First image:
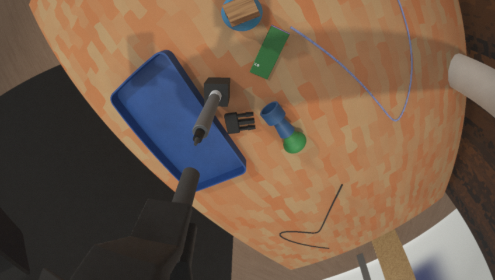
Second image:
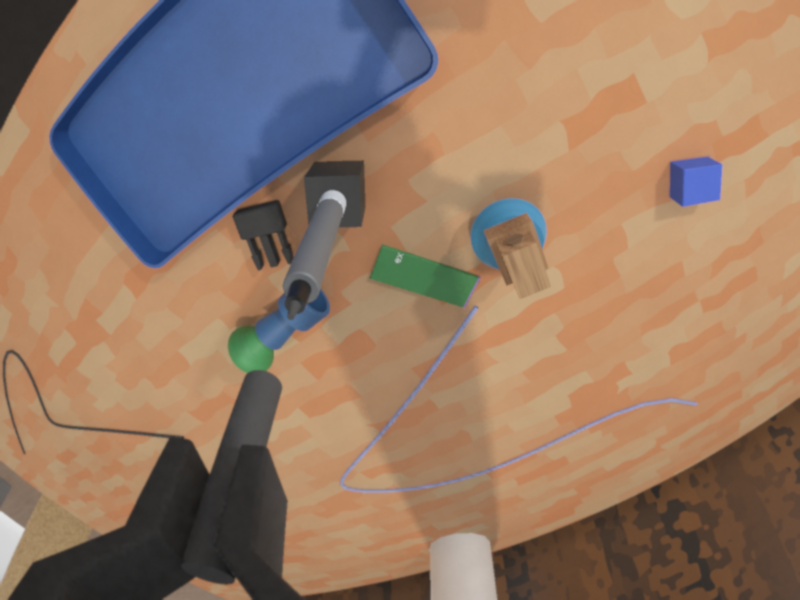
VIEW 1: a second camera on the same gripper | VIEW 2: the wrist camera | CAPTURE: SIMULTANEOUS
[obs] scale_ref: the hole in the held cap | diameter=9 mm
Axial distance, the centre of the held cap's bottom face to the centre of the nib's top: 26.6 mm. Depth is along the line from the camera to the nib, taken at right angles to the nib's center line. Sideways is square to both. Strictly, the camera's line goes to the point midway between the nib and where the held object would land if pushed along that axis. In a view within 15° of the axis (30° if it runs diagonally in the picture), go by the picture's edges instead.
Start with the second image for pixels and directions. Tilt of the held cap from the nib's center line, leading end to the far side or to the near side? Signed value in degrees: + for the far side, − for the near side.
0
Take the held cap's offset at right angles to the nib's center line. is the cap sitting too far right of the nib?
no
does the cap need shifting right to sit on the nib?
yes
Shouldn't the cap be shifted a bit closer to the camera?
Yes
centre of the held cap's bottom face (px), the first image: [191, 173]
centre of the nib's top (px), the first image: [195, 144]
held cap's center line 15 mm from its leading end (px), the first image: [185, 192]
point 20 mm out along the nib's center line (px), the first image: [188, 162]
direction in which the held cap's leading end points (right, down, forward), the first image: [0.00, -0.55, 0.84]
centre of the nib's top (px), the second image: [290, 317]
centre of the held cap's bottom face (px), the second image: [263, 383]
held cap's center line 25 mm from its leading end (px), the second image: [239, 457]
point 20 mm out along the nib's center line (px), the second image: [276, 359]
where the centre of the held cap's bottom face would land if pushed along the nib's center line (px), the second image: [283, 325]
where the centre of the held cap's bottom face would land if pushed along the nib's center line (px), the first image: [199, 147]
